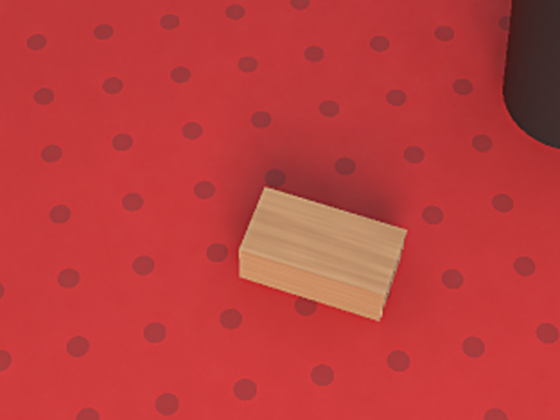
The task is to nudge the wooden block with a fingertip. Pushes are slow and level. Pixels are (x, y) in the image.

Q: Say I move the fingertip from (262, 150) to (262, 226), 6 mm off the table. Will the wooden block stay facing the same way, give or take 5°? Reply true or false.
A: false
